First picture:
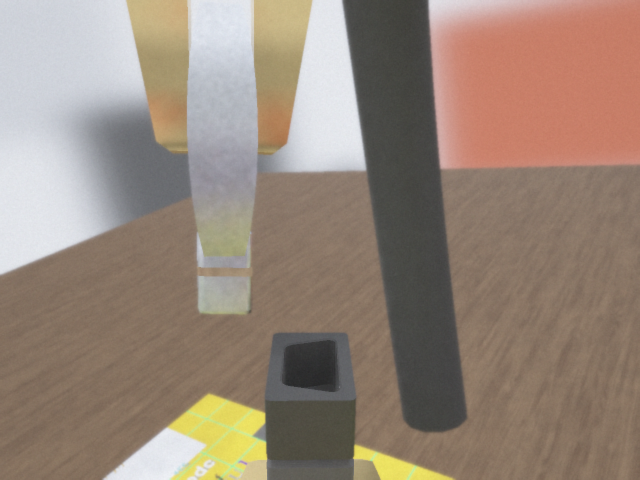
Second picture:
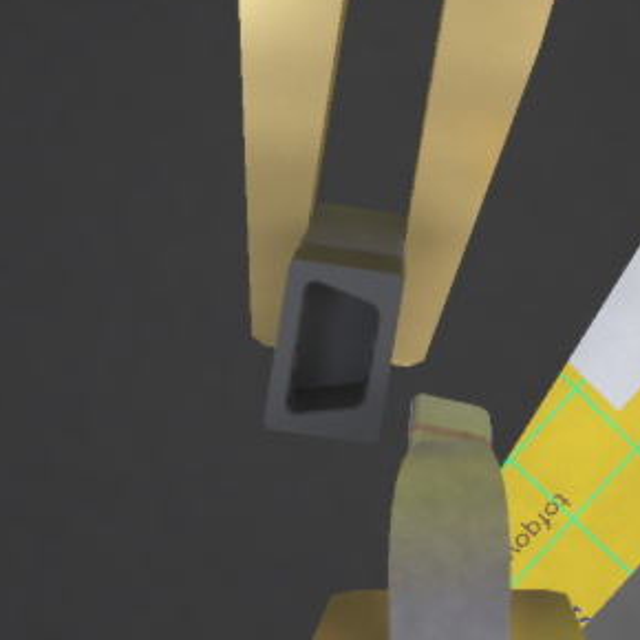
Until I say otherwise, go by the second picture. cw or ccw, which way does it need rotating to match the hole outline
cw
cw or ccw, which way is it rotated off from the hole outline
ccw
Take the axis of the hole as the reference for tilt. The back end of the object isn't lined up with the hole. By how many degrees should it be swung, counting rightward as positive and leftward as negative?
+2°
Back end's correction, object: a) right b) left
a
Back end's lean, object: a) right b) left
b
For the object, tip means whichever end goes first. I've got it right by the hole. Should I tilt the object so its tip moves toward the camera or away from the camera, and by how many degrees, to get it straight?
Tip away from the camera, 13°
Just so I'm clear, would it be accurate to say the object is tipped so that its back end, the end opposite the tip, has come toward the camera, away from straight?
No
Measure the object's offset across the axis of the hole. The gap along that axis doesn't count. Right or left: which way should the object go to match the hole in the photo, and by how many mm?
Left, 11.9 mm
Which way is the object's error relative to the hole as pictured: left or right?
Right
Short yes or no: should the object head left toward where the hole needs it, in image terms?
Yes
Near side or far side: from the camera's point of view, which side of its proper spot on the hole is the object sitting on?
Far side
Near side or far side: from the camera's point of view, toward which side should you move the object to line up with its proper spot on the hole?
Near side
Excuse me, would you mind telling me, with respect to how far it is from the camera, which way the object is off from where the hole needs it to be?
Too far from the camera
